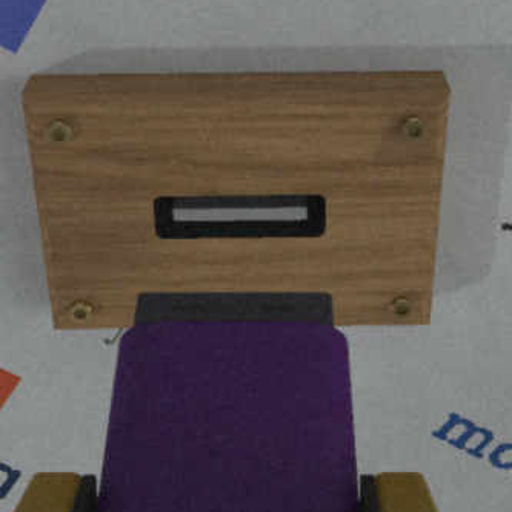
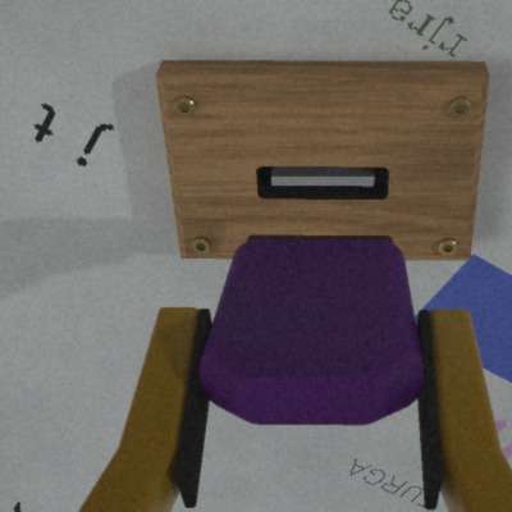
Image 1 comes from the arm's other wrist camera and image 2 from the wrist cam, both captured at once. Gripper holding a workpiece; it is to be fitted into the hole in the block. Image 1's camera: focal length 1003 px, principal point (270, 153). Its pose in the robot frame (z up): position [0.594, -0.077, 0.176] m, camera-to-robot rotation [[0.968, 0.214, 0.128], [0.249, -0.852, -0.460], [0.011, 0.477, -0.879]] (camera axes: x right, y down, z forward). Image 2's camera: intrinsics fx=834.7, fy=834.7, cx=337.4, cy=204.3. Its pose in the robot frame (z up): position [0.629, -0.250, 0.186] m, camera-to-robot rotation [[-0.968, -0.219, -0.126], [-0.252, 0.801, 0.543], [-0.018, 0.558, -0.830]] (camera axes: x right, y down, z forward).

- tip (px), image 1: (235, 308)
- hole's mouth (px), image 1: (240, 217)
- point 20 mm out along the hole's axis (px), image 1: (237, 292)
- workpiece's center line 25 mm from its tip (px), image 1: (229, 473)
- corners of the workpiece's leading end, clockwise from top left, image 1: (136, 291), (332, 291), (330, 324), (141, 324)
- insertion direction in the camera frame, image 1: [-0.01, -0.48, 0.88]
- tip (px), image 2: (319, 253)
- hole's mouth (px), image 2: (322, 183)
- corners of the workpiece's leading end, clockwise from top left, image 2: (246, 234), (393, 235), (392, 272), (248, 271)
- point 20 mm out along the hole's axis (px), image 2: (319, 240)
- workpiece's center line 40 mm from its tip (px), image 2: (312, 367)
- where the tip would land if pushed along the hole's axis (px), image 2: (324, 183)
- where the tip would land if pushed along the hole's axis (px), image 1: (238, 216)

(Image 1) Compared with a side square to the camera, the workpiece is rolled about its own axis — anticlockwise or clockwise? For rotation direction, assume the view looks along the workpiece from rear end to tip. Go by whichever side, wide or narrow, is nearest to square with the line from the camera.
anticlockwise

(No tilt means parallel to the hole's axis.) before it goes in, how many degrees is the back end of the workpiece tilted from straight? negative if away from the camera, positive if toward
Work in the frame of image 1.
-14°
